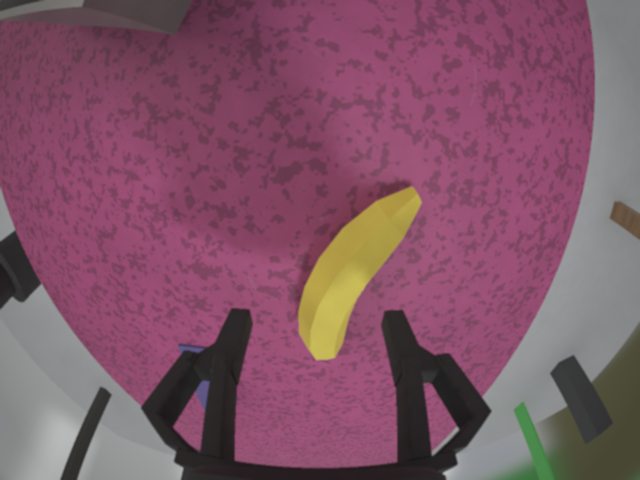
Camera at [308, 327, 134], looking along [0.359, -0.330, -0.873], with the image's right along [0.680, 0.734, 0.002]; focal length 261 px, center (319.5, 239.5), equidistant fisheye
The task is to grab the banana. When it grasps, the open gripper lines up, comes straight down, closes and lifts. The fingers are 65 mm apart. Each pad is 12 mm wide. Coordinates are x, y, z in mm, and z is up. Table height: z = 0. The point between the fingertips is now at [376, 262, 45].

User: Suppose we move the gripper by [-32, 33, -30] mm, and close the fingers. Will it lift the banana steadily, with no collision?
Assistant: No

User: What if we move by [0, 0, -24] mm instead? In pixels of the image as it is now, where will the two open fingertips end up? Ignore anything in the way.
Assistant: [260, 286] and [374, 288]

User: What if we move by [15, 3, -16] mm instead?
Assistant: [280, 308] and [394, 308]

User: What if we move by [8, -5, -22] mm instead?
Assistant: [265, 300] and [376, 301]
